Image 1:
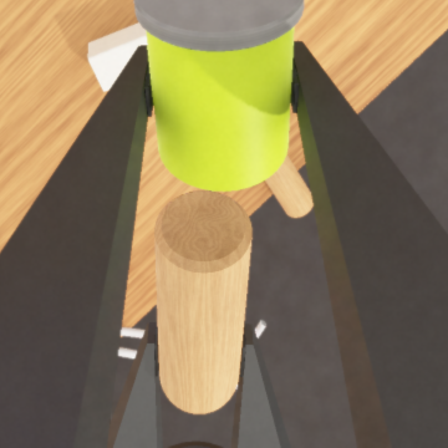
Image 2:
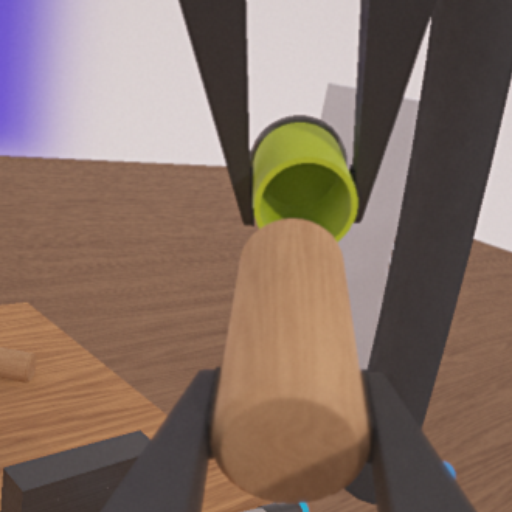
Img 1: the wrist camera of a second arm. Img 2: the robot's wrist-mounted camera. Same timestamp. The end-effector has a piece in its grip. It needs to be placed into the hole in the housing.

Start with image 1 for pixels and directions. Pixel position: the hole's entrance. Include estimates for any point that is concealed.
(222, 139)

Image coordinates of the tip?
(203, 223)

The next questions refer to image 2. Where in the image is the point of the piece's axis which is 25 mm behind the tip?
(291, 320)

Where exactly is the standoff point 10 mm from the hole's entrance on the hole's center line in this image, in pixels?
(308, 222)

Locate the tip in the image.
(291, 264)

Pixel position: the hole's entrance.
(305, 207)

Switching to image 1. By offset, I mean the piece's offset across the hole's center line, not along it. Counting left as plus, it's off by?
5 mm

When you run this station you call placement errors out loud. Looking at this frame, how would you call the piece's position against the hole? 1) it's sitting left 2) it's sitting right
1

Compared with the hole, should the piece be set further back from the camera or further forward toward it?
Further forward

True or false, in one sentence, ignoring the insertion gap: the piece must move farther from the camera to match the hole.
False, it must not move farther from the camera.

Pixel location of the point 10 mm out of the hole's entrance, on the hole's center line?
(223, 174)

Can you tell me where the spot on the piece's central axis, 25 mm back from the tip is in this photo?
(201, 289)

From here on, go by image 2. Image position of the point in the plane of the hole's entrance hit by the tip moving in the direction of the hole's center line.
(285, 215)

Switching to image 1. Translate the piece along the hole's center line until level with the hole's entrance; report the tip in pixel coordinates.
(198, 133)

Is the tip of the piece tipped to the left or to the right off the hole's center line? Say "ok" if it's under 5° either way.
ok

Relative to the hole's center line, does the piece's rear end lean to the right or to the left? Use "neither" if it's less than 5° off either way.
neither

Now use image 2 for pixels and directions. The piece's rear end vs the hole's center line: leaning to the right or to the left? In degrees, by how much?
Left, 3°

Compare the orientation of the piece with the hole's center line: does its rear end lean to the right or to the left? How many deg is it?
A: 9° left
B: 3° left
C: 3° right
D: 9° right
B
